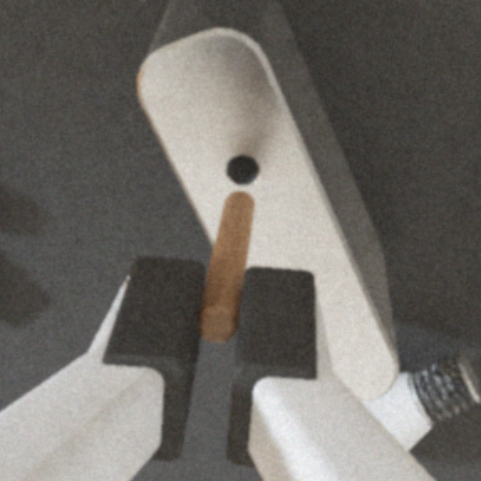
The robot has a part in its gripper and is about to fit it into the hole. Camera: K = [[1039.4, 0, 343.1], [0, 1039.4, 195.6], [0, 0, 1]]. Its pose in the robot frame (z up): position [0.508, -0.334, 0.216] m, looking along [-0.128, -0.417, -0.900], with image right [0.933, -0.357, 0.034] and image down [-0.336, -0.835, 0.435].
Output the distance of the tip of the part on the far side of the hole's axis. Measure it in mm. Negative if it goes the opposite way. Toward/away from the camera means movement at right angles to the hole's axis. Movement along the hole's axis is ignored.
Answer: 3
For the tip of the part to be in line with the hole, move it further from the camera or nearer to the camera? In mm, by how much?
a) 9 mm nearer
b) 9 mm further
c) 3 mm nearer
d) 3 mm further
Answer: c
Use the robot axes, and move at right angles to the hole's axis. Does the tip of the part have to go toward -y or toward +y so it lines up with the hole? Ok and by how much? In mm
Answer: +y, 3 mm
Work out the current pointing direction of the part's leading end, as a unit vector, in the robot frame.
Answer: [-0.04, -0.11, -0.99]
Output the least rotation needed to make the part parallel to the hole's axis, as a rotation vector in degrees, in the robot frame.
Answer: [6, -2, 0]
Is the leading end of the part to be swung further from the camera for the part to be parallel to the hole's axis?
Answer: no
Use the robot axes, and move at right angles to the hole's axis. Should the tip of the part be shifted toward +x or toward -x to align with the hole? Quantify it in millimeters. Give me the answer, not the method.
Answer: +x, 1 mm
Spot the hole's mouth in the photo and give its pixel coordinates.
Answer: (242, 170)
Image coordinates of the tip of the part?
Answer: (239, 203)
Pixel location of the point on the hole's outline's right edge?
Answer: (259, 173)
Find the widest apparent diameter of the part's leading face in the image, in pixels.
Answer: 23 px
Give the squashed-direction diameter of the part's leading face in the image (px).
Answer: 21 px
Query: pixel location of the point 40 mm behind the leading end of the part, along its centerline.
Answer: (221, 302)
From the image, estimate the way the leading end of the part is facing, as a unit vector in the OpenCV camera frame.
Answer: [-0.03, -0.33, 0.94]
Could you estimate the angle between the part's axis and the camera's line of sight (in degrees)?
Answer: 20 deg
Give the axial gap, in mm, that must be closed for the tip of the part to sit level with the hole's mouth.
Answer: 8 mm
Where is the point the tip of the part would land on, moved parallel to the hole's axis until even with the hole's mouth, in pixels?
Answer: (242, 184)
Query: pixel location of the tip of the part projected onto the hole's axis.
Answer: (240, 189)
